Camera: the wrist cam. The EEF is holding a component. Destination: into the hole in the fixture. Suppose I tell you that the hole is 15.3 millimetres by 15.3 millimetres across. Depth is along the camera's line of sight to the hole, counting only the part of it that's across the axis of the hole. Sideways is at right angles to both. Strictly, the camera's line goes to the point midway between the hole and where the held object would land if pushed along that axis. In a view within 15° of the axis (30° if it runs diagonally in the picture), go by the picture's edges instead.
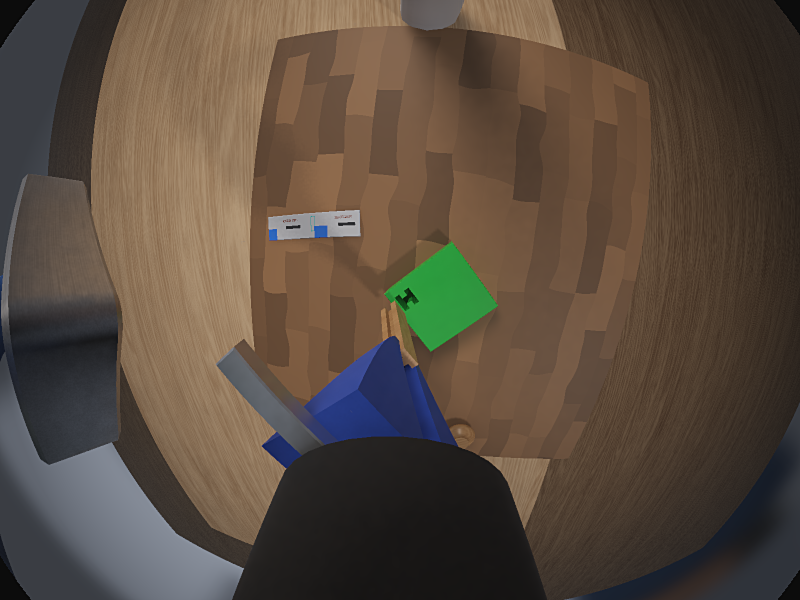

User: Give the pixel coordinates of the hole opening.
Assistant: x=406, y=299

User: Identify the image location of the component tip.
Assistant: x=393, y=312

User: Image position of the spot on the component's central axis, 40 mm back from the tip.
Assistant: x=396, y=332

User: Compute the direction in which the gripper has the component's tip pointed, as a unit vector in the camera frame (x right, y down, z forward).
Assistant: [-0.10, -0.34, 0.93]

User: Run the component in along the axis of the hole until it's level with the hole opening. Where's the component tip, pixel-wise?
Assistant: x=394, y=309

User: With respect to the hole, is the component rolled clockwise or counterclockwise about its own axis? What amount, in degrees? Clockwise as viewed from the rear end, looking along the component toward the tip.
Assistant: Clockwise, 3°

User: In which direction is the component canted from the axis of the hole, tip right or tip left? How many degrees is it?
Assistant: Left, 14°

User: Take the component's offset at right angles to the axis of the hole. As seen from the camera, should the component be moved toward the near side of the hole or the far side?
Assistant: near
